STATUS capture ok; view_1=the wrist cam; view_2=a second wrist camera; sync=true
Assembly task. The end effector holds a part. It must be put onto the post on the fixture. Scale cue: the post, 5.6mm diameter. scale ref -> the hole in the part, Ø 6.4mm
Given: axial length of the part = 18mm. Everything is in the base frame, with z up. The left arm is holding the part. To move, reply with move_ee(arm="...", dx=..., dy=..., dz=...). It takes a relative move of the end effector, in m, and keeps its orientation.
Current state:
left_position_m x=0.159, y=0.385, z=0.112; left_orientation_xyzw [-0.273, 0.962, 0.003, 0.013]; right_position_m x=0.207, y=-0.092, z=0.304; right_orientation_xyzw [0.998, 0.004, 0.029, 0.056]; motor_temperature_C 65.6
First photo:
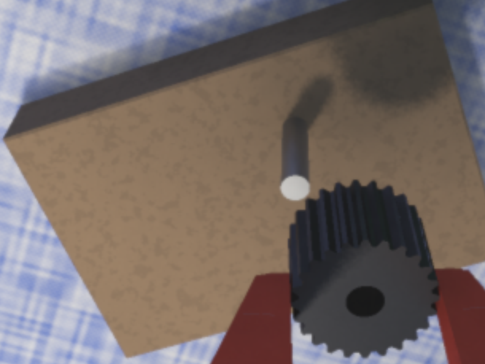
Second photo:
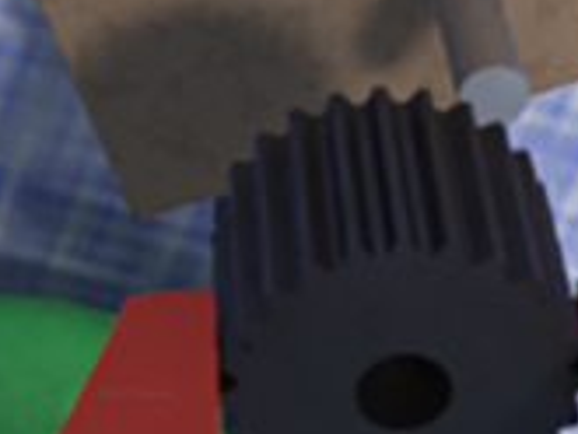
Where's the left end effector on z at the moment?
0.112

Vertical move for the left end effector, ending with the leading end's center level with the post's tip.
move_ee(arm="left", dx=0.000, dy=0.000, dz=-0.017)
